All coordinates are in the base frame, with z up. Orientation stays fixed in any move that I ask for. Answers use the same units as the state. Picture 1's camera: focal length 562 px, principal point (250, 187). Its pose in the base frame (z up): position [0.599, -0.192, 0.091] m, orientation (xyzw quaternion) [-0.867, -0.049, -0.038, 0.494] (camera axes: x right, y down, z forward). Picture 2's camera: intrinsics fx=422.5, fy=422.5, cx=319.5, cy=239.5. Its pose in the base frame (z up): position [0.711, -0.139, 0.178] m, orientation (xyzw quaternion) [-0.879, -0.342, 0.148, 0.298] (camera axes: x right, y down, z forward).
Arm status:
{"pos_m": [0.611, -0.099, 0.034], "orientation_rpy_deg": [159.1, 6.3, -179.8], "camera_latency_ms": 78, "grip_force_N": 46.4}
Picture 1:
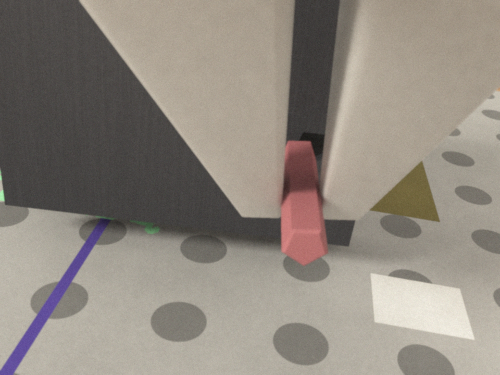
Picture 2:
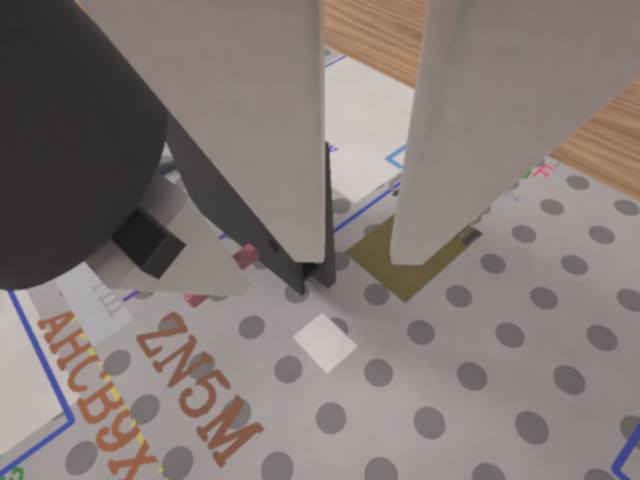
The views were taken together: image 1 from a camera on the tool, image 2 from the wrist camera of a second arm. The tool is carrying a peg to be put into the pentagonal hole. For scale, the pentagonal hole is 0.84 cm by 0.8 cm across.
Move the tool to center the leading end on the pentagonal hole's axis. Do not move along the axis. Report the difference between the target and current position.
[0.004, 0.000, -0.002]
